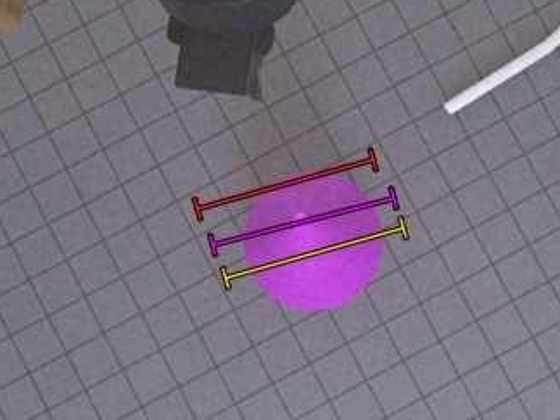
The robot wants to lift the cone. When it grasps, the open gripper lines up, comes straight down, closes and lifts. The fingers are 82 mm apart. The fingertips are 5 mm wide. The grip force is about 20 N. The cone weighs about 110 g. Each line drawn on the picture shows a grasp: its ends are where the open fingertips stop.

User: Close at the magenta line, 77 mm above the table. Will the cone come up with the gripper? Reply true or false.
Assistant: true
